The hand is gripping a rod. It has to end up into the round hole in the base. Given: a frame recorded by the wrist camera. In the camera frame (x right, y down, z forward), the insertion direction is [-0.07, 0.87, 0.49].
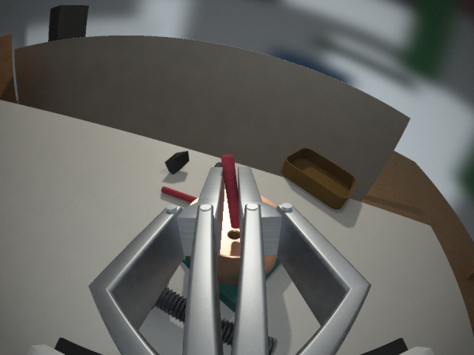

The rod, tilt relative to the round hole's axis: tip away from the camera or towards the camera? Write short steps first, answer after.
If it were straight, the rod would be seen about 47° from end-on
It's seen about 52° from end-on
Its tail end leans 52 - 47 = 5° away from the camera, so its tip points towards the camera
=> Towards
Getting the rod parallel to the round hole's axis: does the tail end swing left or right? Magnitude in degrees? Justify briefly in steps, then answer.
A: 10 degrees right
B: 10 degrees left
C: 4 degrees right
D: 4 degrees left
Tip at [236, 226]
50 mm back along its center line: [228, 166]
If it were straight, that would be at [242, 168]
The difference has a component of 13.9 px left
At about 1.55 px/mm, that's 13.9 / 1.55 = 9.0 mm
Its tail end leans asin(9.0 / 50) = 10° that way, so its tip points right
=> A
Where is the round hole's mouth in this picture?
[234, 234]
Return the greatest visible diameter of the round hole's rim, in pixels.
12
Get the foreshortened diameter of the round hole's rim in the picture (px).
8
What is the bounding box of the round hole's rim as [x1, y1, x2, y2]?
[228, 230, 240, 238]
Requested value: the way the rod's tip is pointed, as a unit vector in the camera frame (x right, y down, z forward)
[0.10, 0.90, 0.41]
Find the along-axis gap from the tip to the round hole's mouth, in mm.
8.8
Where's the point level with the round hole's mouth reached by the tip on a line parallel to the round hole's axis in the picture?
[235, 234]
